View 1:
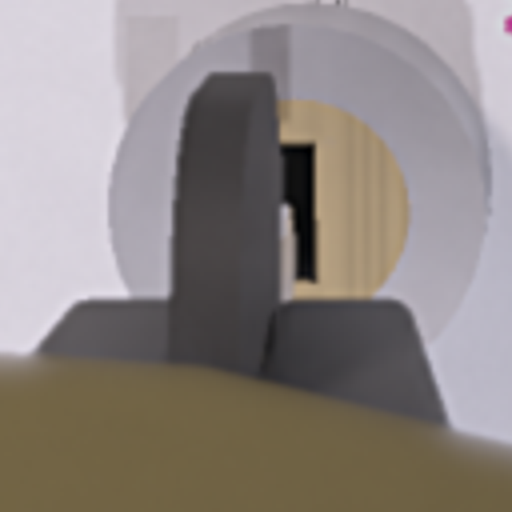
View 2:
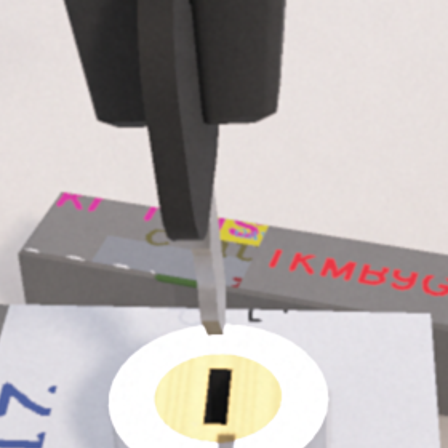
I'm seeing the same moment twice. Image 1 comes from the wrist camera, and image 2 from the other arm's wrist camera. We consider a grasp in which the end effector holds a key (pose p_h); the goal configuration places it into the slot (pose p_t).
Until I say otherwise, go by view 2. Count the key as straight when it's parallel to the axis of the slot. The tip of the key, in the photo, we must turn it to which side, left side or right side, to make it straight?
left

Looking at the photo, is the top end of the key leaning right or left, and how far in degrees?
Left, 3°

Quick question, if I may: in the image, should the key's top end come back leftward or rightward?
It should come back 3° rightward.

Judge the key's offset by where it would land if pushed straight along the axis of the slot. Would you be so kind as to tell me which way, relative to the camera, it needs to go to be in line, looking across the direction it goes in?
Toward the camera

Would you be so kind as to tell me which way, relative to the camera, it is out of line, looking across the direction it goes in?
Away from the camera

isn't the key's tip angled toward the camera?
no
